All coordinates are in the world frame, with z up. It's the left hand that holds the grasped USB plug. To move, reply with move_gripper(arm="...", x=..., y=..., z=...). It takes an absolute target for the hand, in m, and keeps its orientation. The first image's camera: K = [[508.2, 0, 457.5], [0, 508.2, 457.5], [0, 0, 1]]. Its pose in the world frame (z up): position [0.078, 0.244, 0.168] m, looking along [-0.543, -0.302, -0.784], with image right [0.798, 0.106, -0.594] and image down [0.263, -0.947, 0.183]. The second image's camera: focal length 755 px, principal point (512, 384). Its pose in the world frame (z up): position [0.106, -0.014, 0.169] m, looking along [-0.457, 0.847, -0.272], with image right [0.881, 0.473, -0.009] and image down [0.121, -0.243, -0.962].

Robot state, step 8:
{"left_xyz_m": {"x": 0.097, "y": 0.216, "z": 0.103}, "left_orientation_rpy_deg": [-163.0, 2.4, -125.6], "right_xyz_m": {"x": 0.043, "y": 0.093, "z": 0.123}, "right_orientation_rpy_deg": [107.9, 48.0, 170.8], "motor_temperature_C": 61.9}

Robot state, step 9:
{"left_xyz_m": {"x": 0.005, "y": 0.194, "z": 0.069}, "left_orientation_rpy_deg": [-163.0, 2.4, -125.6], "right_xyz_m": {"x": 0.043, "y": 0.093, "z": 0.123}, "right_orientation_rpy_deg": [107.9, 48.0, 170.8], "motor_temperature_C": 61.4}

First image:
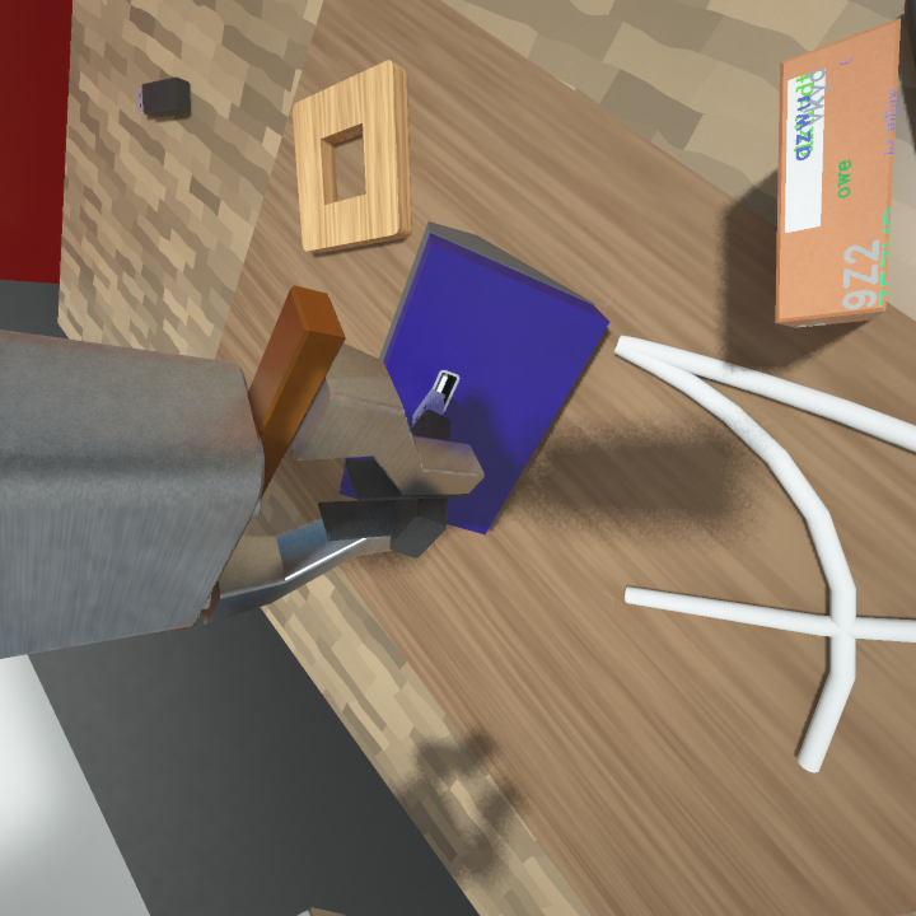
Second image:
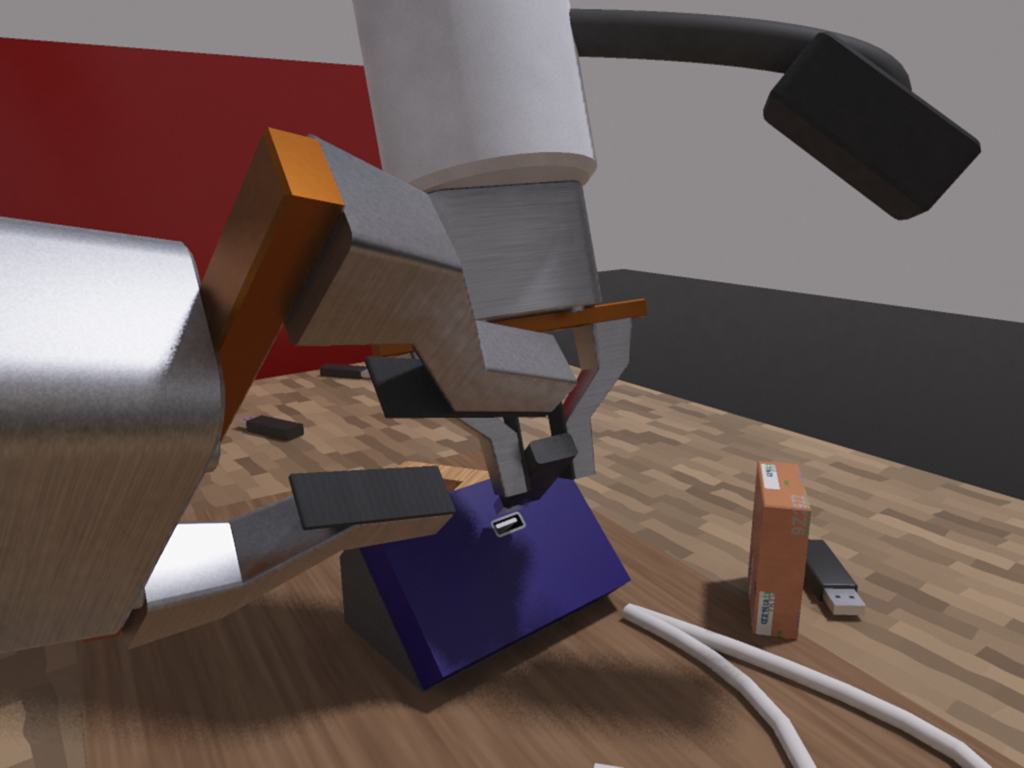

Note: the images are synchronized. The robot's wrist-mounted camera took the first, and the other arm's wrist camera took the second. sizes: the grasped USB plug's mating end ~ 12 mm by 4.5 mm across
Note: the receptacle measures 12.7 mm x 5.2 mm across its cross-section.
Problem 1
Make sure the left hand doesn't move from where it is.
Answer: move_gripper(arm="left", x=0.005, y=0.194, z=0.069)

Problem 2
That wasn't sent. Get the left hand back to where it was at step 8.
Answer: move_gripper(arm="left", x=0.097, y=0.216, z=0.103)

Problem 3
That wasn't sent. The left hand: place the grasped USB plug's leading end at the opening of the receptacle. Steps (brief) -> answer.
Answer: Now at {"x": 0.005, "y": 0.194, "z": 0.069}
Move by {"x": -0.002, "y": 0.003, "z": -0.009}
x: 0.005 - 0.002 = 0.003
y: 0.194 + 0.003 = 0.197
z: 0.069 - 0.009 = 0.060
Final answer: move_gripper(arm="left", x=0.003, y=0.197, z=0.060)
